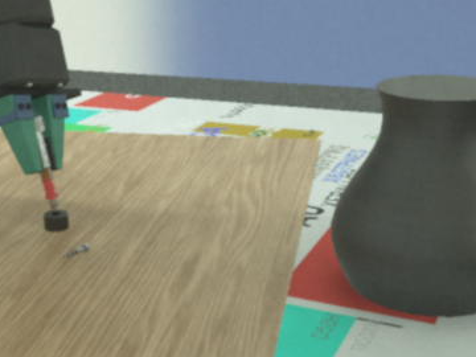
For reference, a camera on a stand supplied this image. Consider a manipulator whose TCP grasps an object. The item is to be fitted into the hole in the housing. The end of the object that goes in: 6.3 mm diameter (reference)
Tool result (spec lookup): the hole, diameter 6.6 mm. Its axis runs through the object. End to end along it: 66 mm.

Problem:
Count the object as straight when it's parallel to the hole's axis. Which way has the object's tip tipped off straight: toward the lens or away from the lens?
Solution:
Toward the lens, by 11°.

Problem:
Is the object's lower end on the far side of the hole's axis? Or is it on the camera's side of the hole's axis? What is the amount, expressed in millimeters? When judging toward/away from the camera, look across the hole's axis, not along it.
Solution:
Hard to tell from this view: probably between 1.0 mm to the far side and 13.0 mm to the far side. A closer look or another angle would help.

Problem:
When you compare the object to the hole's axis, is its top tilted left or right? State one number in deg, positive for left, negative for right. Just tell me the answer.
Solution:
11

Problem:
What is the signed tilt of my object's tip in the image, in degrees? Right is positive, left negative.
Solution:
11°

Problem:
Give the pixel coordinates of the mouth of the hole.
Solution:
x=55, y=213

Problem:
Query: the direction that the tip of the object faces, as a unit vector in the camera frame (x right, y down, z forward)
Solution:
[0.25, 0.96, 0.15]

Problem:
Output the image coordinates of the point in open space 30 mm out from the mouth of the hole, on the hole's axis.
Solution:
x=53, y=173

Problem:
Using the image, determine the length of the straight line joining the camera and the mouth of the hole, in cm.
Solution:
58.9 cm

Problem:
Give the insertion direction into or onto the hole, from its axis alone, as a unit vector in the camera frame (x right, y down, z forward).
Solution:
[0.05, 0.94, 0.33]

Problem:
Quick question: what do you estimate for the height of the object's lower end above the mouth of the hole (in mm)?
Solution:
2.5 mm

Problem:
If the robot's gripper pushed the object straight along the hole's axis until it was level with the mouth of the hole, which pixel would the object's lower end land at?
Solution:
x=54, y=211

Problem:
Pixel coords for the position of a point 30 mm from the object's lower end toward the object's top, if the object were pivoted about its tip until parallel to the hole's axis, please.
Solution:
x=52, y=168
